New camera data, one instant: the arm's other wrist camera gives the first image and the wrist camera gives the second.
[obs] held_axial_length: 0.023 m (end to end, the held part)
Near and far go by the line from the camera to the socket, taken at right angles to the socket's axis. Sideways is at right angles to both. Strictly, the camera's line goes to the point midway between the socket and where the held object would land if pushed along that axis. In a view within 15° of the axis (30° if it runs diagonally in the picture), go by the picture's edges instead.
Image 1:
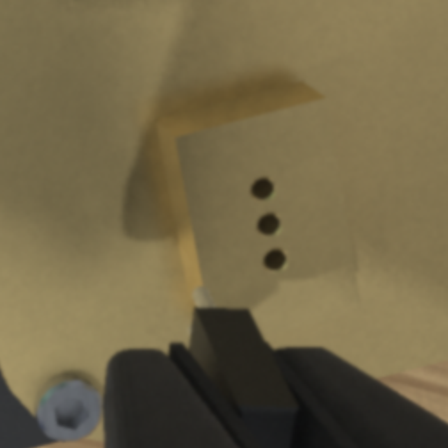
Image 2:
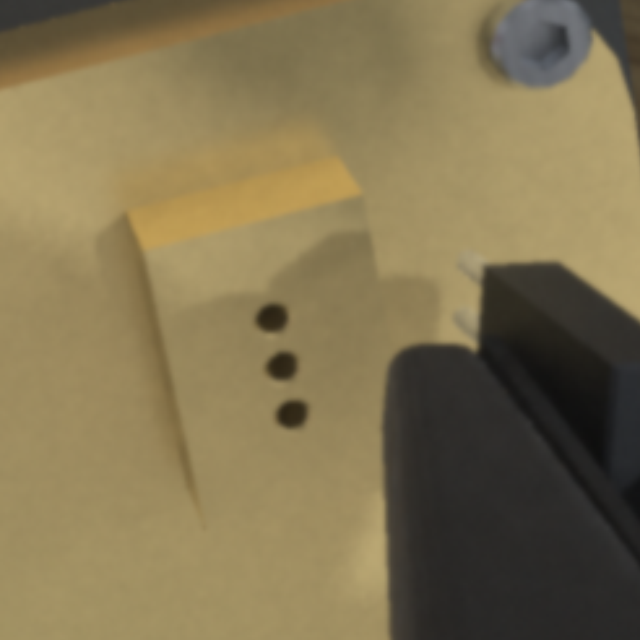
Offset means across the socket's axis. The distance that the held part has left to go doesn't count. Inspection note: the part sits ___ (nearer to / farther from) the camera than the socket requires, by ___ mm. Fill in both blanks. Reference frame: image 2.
Nearer to, 1.3 mm
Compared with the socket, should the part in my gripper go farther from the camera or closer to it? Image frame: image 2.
It should go farther from the camera.
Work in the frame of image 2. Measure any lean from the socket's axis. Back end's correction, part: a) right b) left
b
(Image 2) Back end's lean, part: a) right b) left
a
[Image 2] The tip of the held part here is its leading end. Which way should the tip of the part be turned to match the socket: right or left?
Right
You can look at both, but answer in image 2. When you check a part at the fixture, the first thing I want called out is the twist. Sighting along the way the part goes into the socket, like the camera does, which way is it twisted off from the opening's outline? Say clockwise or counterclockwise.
clockwise
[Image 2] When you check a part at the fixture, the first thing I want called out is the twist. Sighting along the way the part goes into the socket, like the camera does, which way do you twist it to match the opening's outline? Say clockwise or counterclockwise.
counterclockwise
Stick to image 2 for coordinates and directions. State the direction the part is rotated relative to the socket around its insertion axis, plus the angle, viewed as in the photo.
clockwise, 15.1°
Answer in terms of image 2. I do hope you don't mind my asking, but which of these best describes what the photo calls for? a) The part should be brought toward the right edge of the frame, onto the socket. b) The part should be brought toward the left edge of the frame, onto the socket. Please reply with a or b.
b
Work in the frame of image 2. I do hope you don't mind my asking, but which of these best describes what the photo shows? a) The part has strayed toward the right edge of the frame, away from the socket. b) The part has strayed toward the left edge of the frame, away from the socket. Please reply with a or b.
a
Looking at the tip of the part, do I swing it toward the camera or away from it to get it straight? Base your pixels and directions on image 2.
Toward
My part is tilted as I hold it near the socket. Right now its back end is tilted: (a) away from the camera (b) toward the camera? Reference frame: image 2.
b
